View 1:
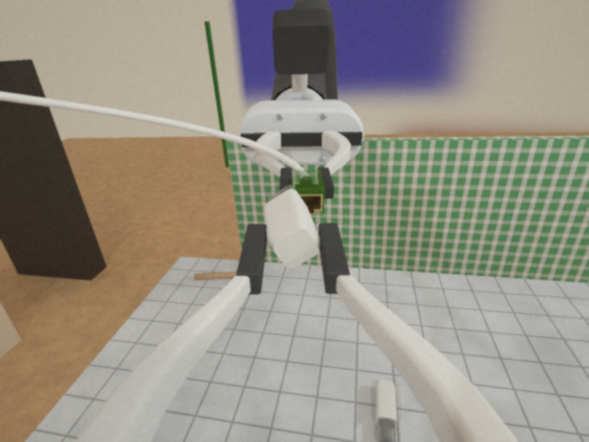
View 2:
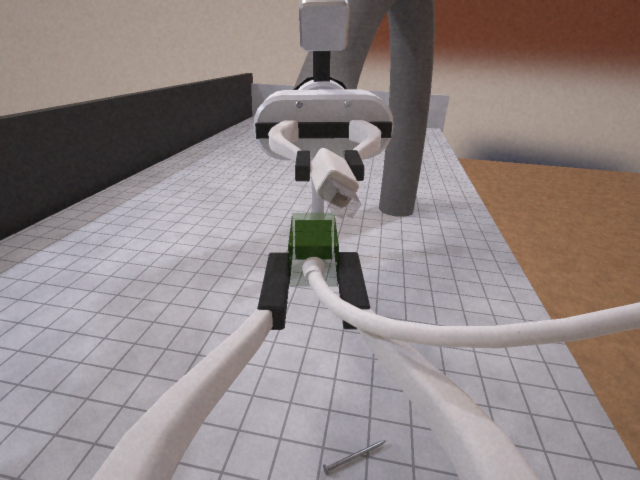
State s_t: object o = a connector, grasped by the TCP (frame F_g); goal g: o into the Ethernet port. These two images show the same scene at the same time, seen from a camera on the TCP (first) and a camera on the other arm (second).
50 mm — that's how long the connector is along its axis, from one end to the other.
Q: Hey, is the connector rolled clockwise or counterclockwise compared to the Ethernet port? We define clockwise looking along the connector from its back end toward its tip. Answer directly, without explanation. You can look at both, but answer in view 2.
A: counterclockwise
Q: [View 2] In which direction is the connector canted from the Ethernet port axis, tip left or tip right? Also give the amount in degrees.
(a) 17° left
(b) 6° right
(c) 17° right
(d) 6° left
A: b
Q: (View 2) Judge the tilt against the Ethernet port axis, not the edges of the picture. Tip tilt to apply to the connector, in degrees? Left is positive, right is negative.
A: +6°
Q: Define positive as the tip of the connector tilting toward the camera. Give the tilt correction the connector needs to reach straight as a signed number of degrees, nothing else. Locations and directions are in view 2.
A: 5
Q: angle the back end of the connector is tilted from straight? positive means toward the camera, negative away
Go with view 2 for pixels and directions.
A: +5°
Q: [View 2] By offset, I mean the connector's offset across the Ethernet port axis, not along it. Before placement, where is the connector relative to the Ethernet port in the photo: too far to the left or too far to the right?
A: It's too far to the right.
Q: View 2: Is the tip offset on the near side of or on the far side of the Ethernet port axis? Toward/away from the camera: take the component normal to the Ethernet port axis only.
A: near side
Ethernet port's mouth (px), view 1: [308, 202]
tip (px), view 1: [282, 196]
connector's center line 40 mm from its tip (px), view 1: [292, 235]
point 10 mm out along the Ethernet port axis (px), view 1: [309, 212]
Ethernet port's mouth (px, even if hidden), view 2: [313, 230]
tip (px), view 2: [344, 205]
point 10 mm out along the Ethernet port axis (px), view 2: [313, 219]
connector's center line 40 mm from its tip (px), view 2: [329, 168]
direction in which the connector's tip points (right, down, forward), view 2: [0.11, 0.51, -0.85]
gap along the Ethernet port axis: 8 mm
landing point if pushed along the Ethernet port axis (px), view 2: [346, 213]
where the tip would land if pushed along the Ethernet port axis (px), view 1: [283, 190]
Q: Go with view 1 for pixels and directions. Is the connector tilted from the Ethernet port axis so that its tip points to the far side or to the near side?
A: far side
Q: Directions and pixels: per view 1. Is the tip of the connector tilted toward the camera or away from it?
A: away
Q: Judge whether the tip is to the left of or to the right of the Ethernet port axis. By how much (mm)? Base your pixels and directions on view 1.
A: left, 12 mm
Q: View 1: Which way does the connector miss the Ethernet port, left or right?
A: left
